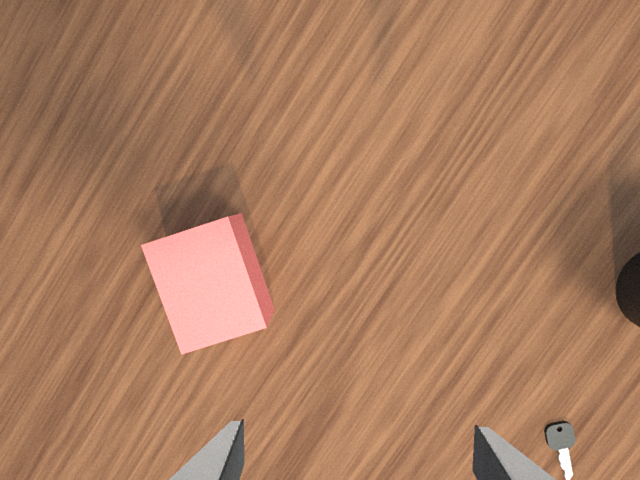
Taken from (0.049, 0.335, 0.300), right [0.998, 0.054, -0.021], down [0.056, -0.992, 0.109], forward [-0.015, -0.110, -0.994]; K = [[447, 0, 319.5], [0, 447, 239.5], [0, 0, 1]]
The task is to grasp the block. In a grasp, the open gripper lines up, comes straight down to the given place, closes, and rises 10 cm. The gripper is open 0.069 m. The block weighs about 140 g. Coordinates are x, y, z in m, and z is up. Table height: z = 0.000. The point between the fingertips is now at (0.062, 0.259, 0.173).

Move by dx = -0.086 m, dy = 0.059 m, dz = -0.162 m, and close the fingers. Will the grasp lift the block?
No

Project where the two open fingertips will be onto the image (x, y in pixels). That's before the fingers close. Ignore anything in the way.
(162, 209) and (268, 211)

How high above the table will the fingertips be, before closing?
0.011 m

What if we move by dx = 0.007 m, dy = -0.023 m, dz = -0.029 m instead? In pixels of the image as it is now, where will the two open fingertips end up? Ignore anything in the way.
(275, 459) and (461, 463)
